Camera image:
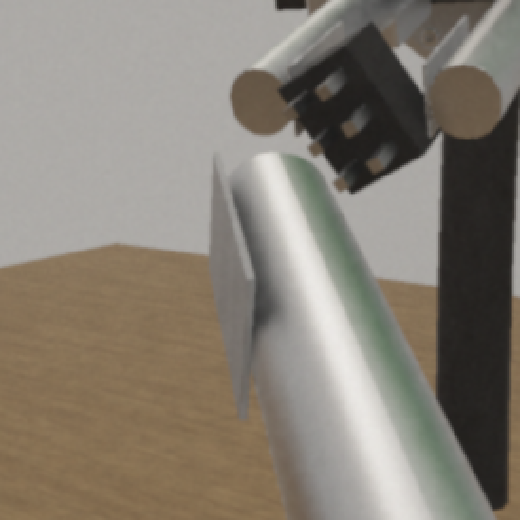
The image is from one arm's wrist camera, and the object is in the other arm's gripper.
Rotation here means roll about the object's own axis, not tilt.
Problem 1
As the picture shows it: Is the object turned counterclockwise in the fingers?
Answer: yes
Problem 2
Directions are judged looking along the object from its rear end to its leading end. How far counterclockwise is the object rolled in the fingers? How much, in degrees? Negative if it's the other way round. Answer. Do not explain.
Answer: -31
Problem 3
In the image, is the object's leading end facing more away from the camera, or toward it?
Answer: toward
